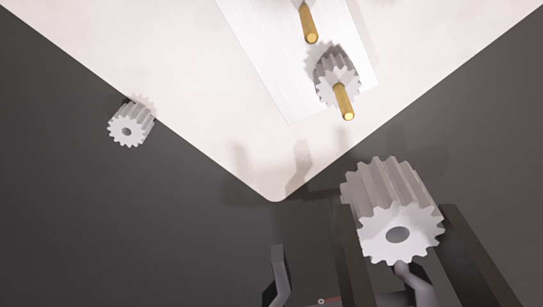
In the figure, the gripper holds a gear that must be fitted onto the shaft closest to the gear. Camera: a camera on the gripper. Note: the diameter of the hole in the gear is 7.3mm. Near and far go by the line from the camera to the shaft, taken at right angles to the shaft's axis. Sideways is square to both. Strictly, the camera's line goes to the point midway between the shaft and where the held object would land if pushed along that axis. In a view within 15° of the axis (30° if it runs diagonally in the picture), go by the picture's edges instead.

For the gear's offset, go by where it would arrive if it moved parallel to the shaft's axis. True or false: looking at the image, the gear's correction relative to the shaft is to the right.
False
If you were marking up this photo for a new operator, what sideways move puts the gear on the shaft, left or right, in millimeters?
Left, 1.2 mm
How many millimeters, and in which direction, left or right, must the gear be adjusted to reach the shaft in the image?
1.2 mm, left
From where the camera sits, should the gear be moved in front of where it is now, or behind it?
behind
